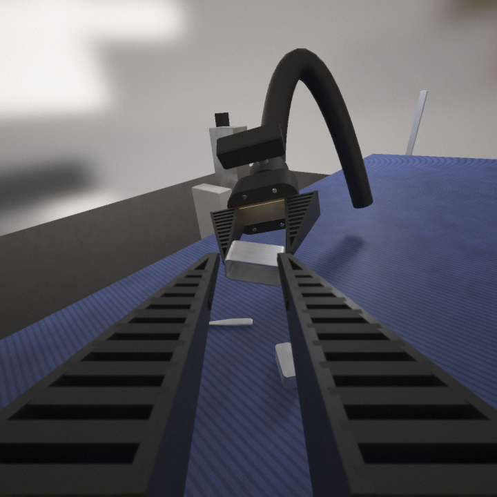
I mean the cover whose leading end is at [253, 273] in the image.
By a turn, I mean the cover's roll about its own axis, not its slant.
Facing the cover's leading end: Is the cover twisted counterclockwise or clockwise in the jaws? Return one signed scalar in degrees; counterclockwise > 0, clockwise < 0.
-17
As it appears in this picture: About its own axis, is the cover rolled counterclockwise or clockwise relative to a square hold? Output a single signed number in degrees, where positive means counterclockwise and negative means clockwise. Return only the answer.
-17
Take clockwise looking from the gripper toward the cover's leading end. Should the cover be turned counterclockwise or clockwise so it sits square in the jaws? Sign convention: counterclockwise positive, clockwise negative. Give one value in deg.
-17
